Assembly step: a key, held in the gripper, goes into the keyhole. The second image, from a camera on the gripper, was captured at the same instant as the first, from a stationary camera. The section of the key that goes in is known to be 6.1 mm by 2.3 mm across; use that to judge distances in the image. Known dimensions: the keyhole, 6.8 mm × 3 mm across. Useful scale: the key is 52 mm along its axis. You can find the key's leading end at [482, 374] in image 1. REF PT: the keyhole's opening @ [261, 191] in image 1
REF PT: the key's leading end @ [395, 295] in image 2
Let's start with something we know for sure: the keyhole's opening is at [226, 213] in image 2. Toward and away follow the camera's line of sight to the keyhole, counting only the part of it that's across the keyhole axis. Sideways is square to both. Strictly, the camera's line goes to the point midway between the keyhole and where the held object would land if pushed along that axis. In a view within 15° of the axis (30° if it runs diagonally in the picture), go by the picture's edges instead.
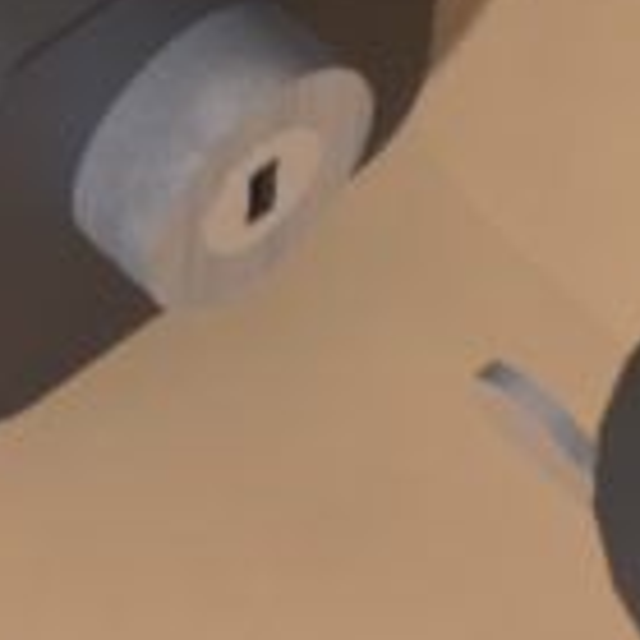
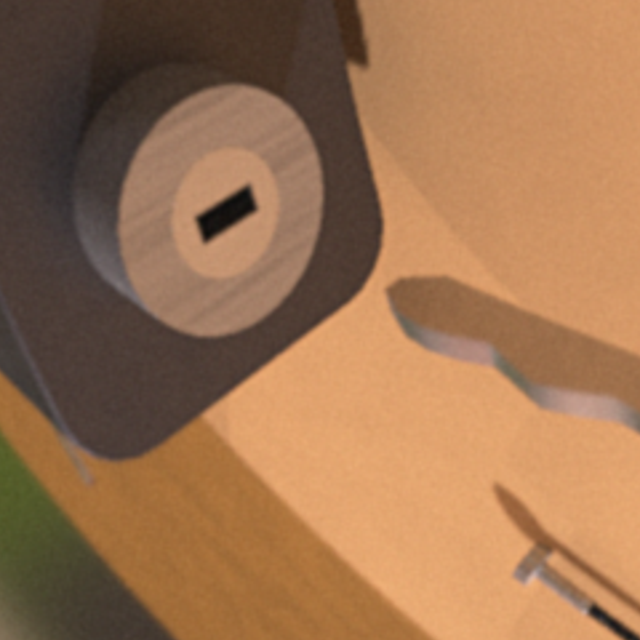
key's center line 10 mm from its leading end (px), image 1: [574, 456]
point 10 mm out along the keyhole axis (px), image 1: [350, 271]
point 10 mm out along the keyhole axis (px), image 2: [292, 248]
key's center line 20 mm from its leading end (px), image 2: [601, 388]
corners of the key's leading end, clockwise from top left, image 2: [383, 289], [400, 277], [407, 300], [391, 313]
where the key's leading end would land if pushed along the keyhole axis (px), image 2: [221, 207]
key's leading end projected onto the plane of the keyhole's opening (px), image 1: [270, 183]
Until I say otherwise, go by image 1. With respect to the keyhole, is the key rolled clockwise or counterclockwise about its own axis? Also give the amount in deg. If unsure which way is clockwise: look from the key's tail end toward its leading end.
0 degrees
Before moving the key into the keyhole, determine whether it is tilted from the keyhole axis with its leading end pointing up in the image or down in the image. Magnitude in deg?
0 degrees
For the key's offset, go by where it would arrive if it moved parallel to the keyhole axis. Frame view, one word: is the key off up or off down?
up
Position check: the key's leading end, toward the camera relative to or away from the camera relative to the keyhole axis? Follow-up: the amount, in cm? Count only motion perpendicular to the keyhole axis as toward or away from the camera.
away, 0.01 cm
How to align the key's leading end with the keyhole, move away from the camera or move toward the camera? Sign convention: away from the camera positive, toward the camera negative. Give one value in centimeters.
-0.01
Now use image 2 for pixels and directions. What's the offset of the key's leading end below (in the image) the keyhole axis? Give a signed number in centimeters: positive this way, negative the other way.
-0.03
